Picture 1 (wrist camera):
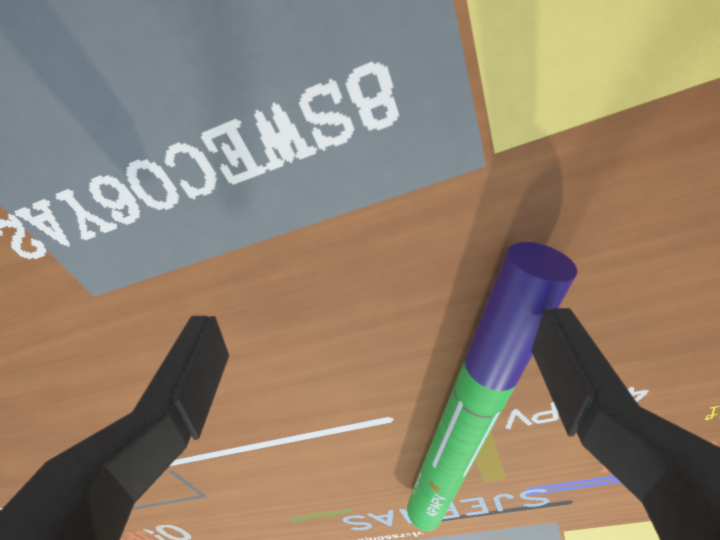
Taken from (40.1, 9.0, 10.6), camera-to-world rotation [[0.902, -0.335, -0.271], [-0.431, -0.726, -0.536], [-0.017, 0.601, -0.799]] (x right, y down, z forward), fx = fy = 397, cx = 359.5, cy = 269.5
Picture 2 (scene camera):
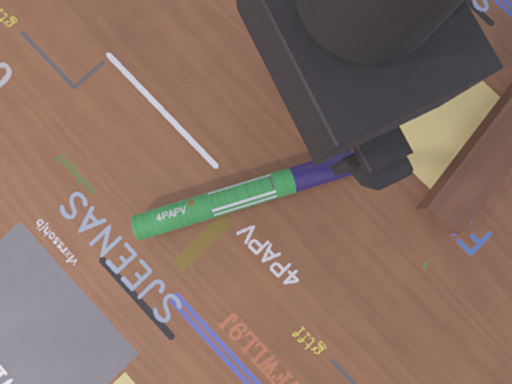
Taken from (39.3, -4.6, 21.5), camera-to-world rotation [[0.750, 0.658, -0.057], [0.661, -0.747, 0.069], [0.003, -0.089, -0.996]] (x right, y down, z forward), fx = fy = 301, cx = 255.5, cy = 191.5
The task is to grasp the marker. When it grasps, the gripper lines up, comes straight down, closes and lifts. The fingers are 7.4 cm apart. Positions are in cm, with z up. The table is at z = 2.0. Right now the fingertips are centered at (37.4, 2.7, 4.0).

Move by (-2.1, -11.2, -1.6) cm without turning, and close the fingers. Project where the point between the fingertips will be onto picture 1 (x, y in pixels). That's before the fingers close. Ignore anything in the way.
(437, 486)

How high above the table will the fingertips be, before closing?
0.5 cm

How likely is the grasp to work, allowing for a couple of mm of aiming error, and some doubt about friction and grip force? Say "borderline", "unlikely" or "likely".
likely

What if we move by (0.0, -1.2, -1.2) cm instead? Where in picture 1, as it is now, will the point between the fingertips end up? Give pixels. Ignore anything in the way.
(394, 328)
